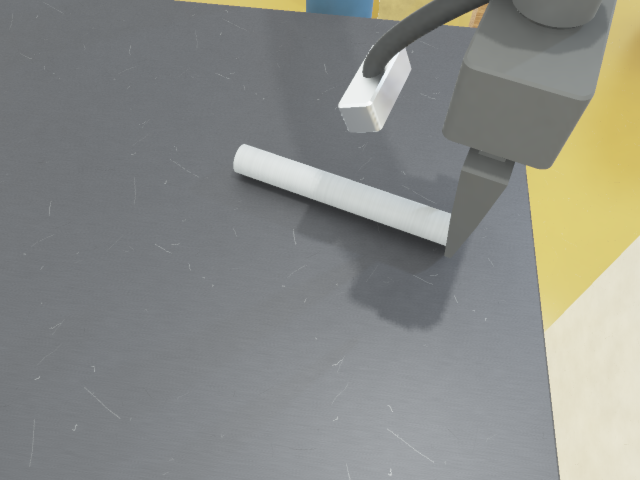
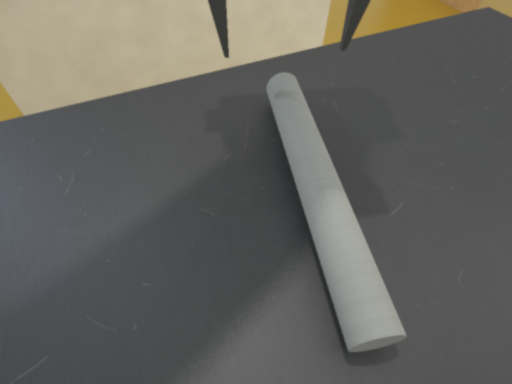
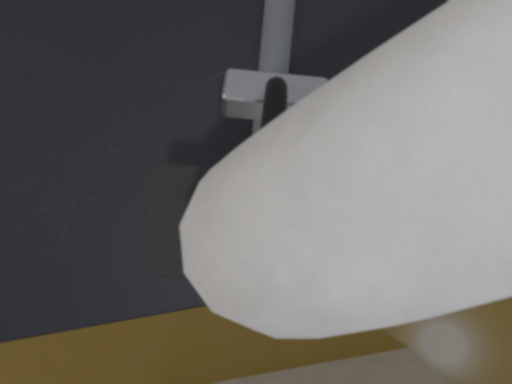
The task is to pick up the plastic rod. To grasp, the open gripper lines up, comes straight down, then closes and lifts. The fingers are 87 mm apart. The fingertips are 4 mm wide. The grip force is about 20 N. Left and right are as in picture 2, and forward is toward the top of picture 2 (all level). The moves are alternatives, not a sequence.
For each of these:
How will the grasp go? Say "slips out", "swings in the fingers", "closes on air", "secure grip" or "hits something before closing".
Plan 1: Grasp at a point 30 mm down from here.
secure grip
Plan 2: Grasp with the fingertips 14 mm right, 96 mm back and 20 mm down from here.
slips out
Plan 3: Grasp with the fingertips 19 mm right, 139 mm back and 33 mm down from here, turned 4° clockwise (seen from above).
secure grip
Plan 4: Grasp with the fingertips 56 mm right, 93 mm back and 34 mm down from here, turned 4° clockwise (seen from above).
hits something before closing
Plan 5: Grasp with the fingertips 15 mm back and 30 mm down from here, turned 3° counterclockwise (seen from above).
secure grip
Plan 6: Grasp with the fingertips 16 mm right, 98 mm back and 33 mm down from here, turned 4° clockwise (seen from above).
secure grip
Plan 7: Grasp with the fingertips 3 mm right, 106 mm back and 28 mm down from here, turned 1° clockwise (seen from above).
secure grip
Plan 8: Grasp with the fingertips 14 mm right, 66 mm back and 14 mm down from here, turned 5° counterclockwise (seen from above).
closes on air
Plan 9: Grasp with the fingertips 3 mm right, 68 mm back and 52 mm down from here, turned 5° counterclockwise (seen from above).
hits something before closing
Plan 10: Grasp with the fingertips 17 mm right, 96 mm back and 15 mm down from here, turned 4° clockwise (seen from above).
closes on air
